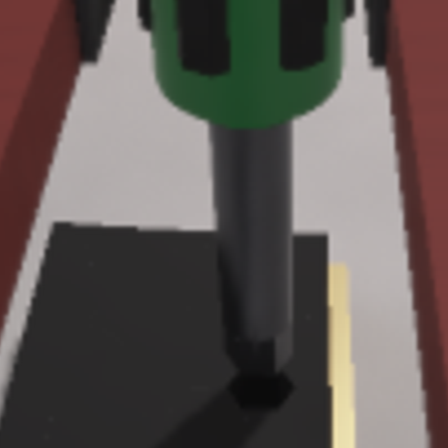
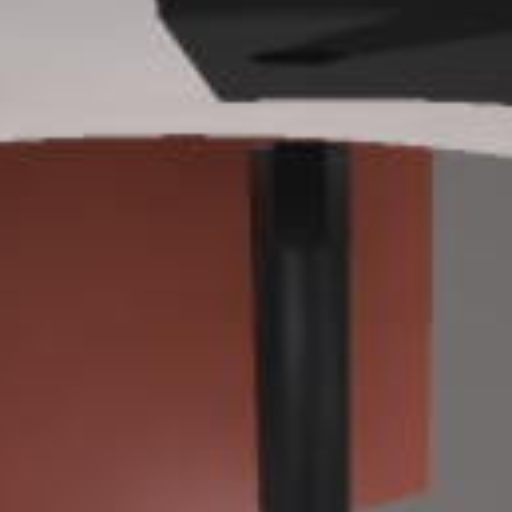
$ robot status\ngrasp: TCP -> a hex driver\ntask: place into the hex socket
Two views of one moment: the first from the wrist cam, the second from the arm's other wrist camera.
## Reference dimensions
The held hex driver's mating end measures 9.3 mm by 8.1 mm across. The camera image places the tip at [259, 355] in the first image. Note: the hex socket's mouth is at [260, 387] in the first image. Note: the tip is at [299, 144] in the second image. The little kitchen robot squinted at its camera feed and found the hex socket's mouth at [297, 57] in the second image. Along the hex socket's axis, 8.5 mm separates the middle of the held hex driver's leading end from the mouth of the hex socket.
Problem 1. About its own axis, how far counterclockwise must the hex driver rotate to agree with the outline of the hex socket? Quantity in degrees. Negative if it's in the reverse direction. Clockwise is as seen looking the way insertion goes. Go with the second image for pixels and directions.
0.0
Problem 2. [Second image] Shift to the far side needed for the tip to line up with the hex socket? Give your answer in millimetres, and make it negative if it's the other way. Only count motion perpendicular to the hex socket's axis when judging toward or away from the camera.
0.0
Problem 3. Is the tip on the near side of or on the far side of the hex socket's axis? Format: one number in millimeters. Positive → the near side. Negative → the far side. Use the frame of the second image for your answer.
0.0
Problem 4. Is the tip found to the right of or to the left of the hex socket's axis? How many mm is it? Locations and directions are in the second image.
0.0 mm
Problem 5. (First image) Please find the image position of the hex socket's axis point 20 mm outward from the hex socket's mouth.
[257, 307]
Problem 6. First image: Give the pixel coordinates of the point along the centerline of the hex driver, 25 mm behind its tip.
[254, 242]
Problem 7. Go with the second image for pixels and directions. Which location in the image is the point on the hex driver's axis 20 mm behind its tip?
[302, 349]
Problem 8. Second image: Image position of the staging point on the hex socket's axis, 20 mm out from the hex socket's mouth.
[300, 262]
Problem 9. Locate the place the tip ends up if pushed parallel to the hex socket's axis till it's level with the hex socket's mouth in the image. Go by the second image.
[298, 57]
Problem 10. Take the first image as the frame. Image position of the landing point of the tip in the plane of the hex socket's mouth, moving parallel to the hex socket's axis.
[260, 387]
